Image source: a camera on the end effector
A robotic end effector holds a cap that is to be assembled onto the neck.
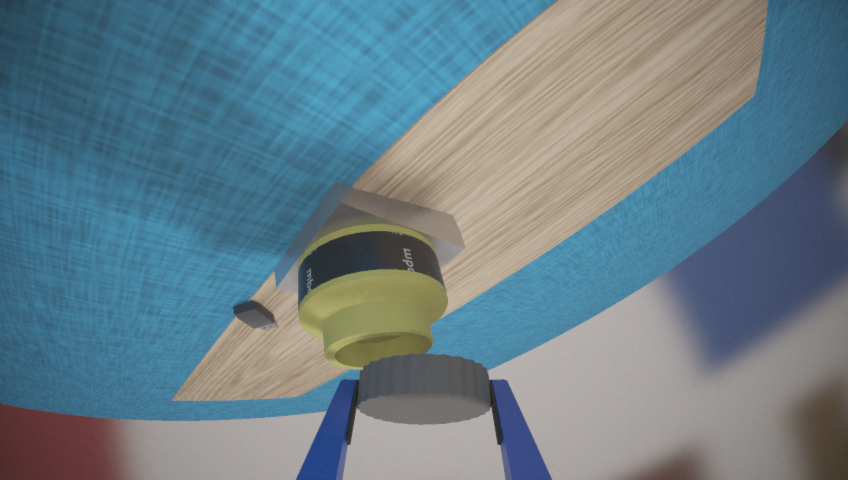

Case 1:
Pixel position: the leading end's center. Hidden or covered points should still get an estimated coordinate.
(424, 378)
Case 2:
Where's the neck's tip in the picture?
(379, 353)
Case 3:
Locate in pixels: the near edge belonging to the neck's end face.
(373, 333)
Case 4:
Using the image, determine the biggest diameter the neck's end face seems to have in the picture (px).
105 px
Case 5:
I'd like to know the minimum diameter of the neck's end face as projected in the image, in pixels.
35 px
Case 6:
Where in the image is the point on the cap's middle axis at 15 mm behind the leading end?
(424, 410)
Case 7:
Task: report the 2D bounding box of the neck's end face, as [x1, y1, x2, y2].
[327, 332, 431, 369]
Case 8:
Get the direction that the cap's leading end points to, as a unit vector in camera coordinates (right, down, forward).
[0.00, -0.75, 0.66]
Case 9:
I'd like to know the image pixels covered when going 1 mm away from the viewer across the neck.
0.7
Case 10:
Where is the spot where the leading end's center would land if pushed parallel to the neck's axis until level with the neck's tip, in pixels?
(417, 346)
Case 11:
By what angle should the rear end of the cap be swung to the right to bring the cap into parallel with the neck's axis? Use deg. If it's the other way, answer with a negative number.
+11
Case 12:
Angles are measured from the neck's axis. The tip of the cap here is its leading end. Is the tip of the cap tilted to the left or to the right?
The tip is tilted to the right.
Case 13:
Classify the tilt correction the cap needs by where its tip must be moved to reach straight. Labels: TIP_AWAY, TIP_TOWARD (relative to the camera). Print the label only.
TIP_TOWARD
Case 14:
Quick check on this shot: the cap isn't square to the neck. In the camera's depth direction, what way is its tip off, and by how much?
Away from the camera, 5°
